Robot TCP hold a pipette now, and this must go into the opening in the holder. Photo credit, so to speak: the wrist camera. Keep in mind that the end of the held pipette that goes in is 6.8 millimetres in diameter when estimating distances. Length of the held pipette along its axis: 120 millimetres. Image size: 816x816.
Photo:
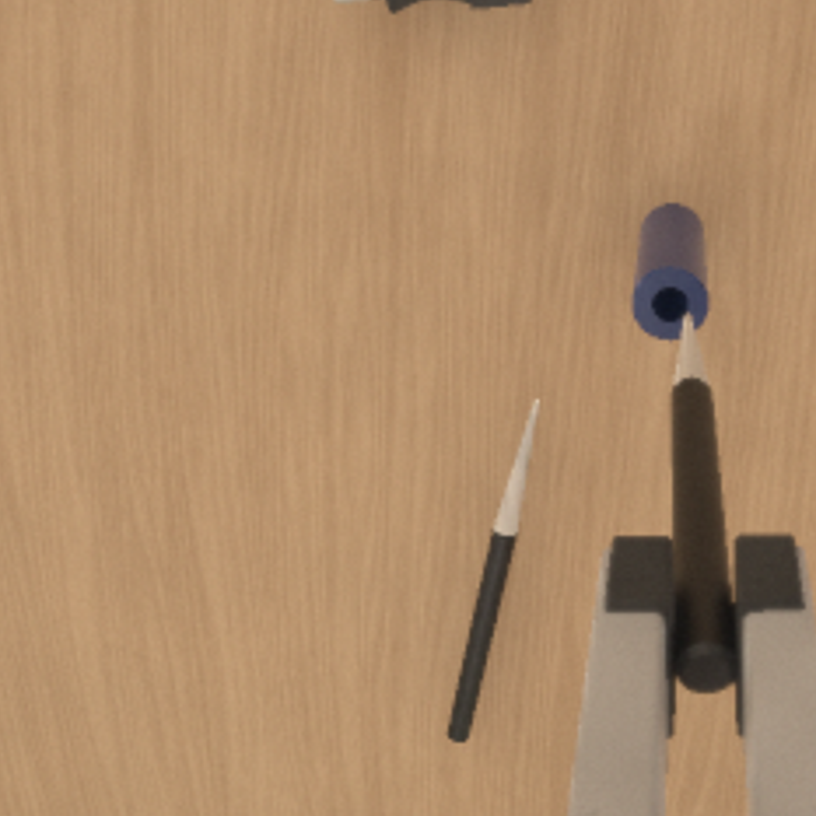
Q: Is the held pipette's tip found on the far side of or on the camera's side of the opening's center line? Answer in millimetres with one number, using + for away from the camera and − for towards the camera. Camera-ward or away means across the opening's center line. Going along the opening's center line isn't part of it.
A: -0.5
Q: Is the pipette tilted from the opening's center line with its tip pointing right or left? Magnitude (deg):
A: 0.7° left
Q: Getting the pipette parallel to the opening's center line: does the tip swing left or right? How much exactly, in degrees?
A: 0.7° right
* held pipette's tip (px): (687, 316)
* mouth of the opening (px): (670, 304)
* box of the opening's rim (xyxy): [651, 287, 688, 322]
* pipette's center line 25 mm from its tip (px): (690, 361)
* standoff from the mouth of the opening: 9.1 mm
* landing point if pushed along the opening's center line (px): (687, 302)
